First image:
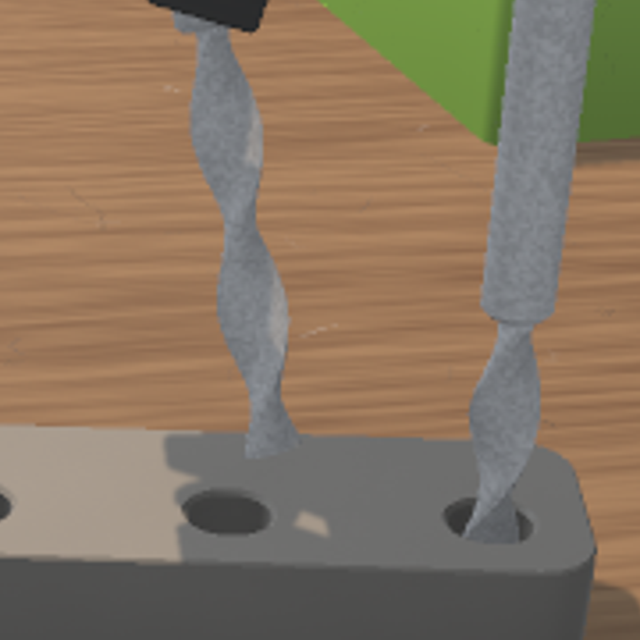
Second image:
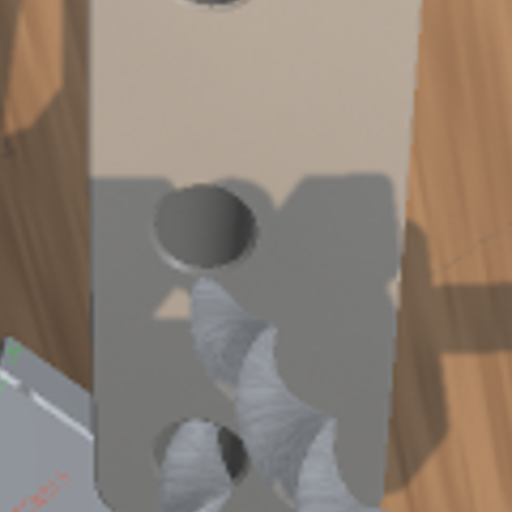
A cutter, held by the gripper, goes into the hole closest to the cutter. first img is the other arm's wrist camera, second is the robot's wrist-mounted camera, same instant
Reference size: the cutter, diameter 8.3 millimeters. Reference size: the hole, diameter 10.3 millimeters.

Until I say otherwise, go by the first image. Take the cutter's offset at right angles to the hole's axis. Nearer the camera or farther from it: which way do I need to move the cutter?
Nearer the camera.

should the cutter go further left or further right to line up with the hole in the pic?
further left

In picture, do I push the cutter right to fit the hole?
No

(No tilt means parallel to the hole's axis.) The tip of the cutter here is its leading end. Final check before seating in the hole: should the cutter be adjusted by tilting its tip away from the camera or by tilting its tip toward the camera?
It should be adjusted by tilting its tip 16.0° away from the camera.

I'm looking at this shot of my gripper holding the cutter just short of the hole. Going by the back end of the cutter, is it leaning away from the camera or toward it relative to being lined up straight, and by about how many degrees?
Away from the camera, 16.0°

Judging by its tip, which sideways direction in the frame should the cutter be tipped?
Left

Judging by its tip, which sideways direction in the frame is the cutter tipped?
Right
